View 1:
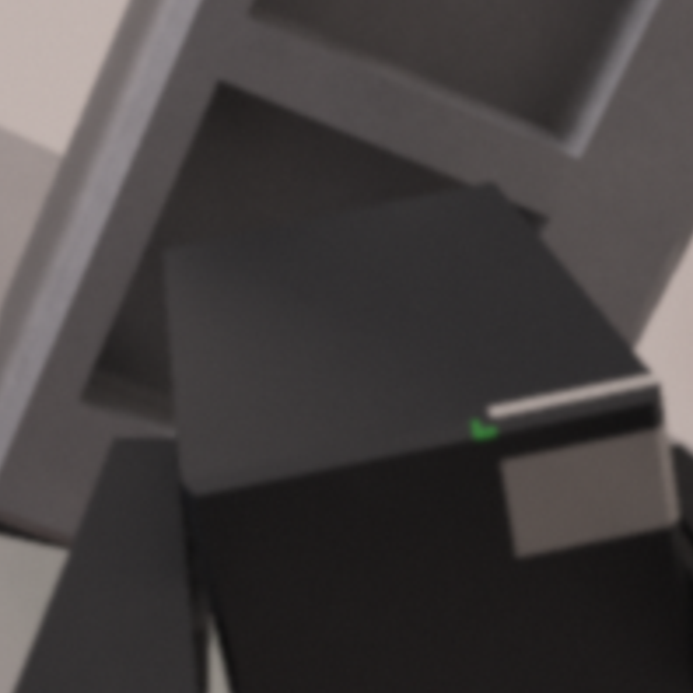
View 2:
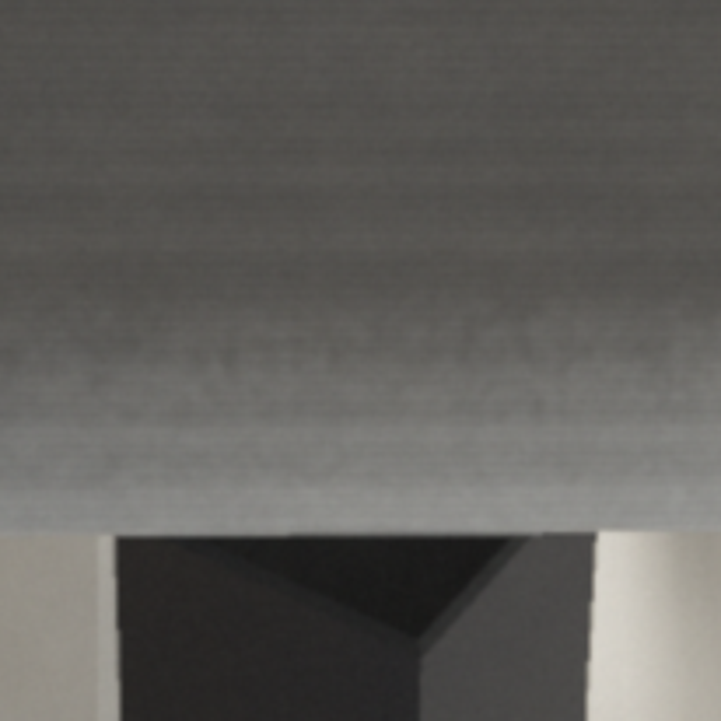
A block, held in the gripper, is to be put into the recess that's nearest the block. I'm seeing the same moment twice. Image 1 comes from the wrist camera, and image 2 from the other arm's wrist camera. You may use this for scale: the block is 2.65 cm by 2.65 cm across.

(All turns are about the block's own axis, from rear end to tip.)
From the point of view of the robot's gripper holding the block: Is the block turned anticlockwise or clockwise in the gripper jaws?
anticlockwise
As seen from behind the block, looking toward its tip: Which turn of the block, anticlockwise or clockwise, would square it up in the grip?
clockwise
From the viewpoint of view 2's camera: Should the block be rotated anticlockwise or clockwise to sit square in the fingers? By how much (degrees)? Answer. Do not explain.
13° anticlockwise
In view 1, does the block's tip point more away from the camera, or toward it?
away
